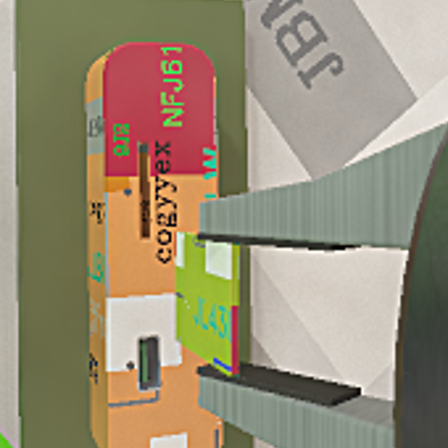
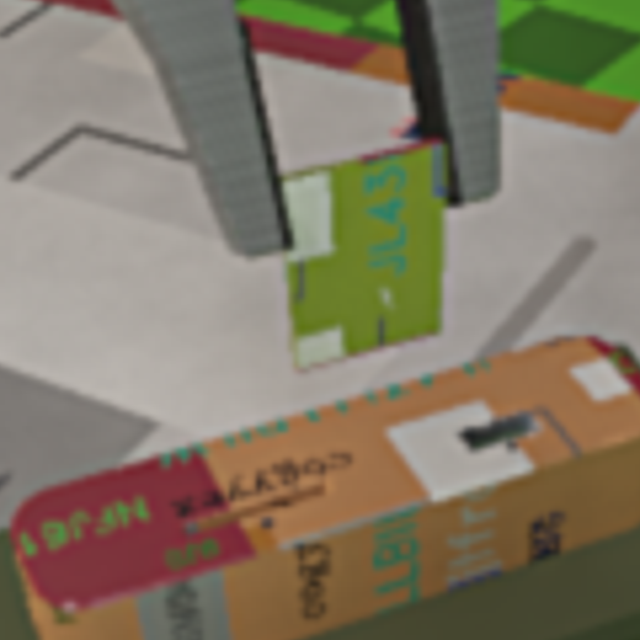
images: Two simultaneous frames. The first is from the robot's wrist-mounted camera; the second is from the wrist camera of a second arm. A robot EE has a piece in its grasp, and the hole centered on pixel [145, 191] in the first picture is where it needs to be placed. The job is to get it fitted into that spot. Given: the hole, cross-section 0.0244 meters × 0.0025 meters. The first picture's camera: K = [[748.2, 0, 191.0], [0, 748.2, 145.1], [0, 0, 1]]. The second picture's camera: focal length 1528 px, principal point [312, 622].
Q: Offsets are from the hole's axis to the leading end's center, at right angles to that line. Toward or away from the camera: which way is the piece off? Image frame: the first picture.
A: Away from the camera

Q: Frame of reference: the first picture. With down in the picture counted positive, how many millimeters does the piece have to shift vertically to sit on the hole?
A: -19.7 mm

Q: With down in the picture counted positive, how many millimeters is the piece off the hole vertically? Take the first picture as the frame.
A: 19.7 mm
